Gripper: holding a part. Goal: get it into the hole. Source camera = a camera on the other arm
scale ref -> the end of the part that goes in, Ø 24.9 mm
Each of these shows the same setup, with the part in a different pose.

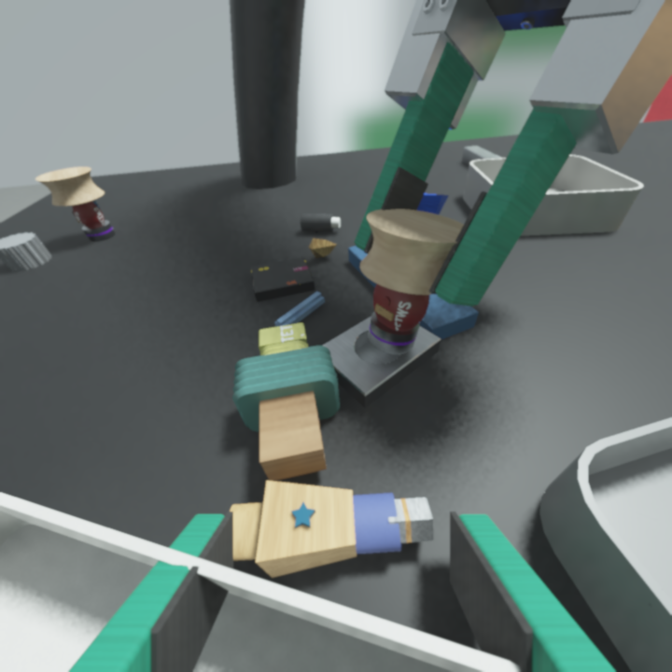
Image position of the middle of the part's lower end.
[390, 339]

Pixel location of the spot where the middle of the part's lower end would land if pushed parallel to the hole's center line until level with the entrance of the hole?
[390, 345]

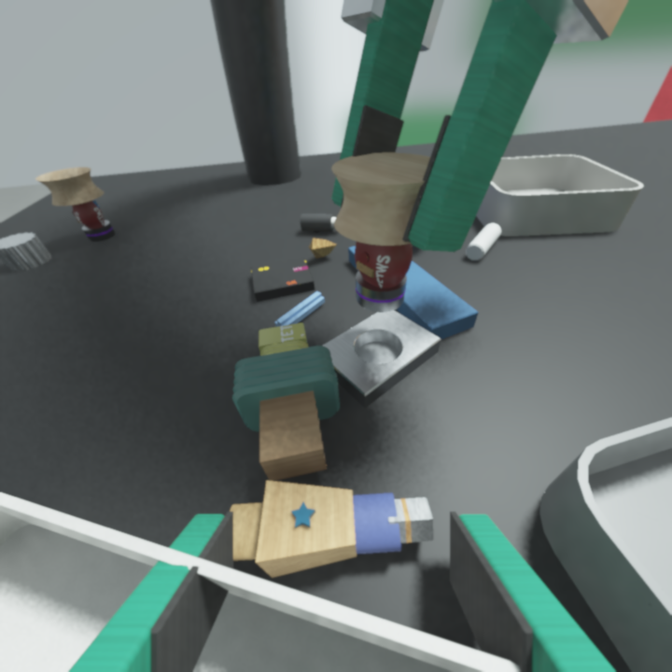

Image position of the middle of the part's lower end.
[379, 298]

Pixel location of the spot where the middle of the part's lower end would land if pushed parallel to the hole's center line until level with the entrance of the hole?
[378, 332]
